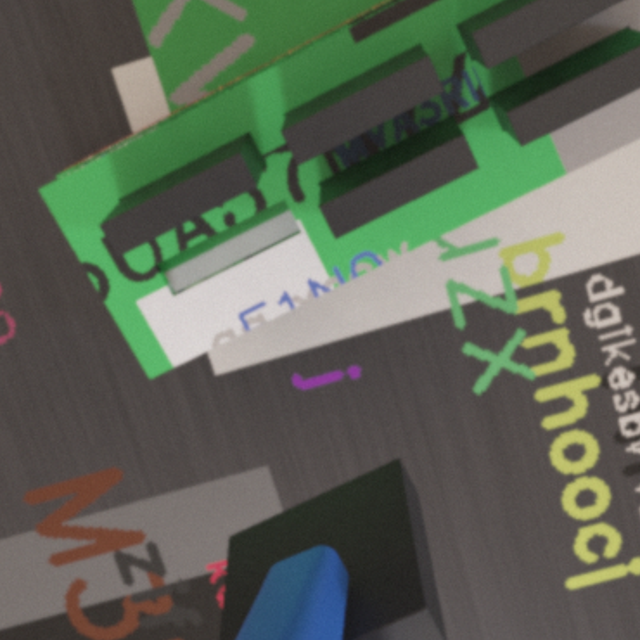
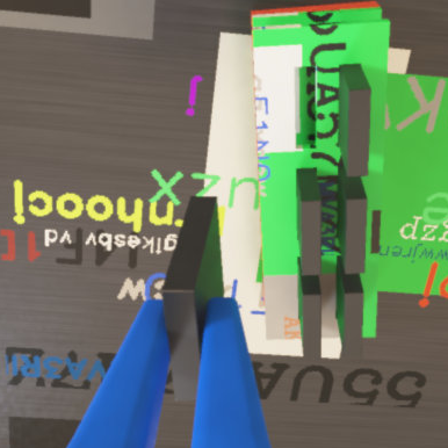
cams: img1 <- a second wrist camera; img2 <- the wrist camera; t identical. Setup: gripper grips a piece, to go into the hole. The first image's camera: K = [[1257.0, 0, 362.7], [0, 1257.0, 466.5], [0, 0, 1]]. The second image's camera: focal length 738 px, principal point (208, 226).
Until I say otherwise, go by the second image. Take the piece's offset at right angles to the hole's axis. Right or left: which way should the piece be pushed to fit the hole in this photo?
It should be pushed to the right.

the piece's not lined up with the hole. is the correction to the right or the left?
to the right

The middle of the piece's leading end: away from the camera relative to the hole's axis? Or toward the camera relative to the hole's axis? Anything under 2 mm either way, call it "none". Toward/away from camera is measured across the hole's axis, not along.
Away

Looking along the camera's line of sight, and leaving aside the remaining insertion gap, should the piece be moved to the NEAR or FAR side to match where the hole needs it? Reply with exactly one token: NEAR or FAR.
NEAR

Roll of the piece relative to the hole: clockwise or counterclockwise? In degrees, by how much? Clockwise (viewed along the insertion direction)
0°
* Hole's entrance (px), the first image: (228, 248)
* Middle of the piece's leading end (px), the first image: (323, 514)
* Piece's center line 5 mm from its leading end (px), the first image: (323, 530)
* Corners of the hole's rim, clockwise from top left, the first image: (154, 264), (284, 199), (301, 232), (173, 296)
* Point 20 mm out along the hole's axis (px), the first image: (219, 273)
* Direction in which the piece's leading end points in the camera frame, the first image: [-0.05, -0.44, 0.90]
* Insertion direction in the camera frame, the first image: [-0.02, -0.38, 0.93]
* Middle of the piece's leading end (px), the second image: (208, 245)
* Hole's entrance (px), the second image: (305, 108)
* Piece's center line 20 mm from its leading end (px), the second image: (197, 291)
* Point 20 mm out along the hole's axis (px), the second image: (310, 131)
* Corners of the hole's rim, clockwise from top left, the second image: (294, 66), (316, 65), (316, 148), (295, 149)
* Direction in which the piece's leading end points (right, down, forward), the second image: [0.12, -0.49, 0.86]
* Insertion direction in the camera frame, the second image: [0.05, -0.49, 0.87]
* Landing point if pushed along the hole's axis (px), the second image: (219, 132)
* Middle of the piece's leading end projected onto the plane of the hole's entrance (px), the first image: (326, 361)
